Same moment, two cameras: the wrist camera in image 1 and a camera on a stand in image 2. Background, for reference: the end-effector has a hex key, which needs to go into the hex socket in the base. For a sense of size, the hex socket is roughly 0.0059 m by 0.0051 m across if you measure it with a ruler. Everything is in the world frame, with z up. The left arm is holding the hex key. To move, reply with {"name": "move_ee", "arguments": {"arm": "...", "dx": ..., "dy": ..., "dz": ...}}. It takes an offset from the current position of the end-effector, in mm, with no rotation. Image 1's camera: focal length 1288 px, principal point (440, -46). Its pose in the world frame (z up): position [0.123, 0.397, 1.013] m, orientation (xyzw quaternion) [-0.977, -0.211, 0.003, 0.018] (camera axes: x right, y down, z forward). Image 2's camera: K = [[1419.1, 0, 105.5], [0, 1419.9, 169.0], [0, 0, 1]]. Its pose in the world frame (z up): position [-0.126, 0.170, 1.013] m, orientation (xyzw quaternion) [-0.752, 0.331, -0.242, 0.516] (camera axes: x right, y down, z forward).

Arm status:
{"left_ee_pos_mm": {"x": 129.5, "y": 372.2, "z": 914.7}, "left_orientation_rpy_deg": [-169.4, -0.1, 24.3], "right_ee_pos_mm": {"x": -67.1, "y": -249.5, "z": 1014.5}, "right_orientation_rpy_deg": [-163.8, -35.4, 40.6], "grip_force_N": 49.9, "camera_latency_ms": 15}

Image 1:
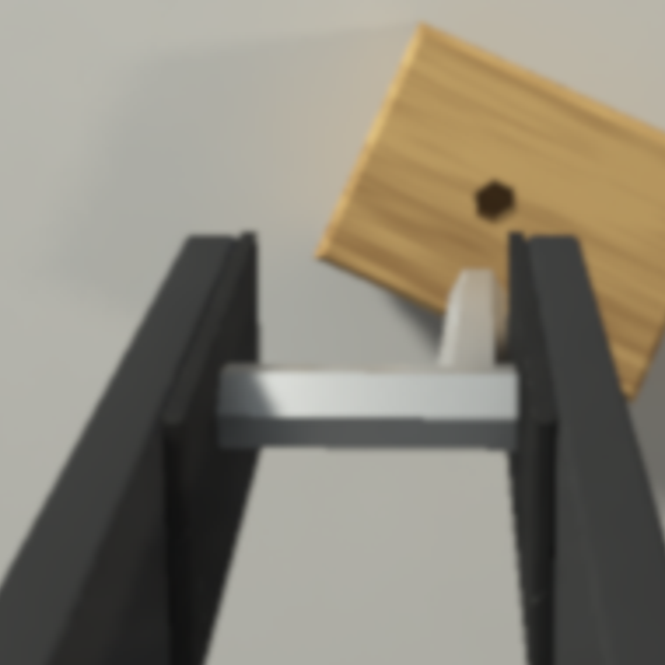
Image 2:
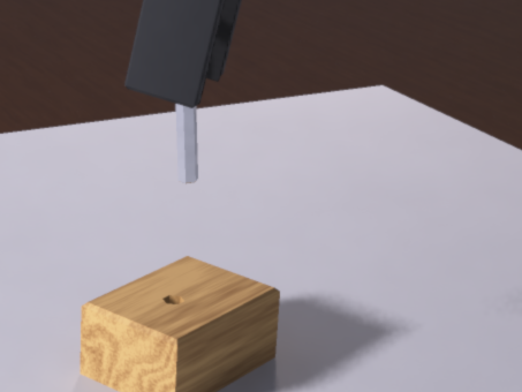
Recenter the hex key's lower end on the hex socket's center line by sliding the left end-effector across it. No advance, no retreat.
{"name": "move_ee", "arguments": {"arm": "left", "dx": 1.6, "dy": 4.3, "dz": 0.0}}

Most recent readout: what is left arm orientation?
[-169.4, -0.1, 24.3]

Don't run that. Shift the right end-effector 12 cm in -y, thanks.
{"name": "move_ee", "arguments": {"arm": "right", "dx": 0.0, "dy": -120.0, "dz": 0.0}}
